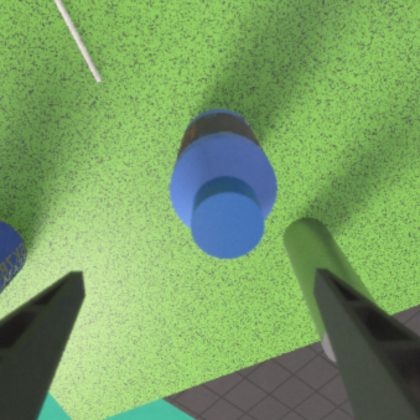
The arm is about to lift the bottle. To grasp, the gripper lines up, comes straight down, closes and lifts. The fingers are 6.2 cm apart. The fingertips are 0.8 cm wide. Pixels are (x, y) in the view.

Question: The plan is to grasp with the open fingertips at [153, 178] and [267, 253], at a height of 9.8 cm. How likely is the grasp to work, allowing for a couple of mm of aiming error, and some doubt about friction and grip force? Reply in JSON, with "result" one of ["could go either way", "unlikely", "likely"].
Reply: {"result": "likely"}
